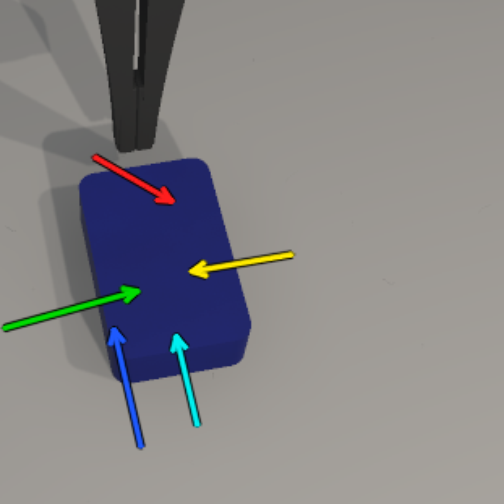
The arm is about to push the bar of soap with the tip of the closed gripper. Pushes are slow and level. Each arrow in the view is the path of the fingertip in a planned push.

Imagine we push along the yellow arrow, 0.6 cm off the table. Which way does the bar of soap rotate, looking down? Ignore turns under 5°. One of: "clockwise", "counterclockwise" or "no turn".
no turn
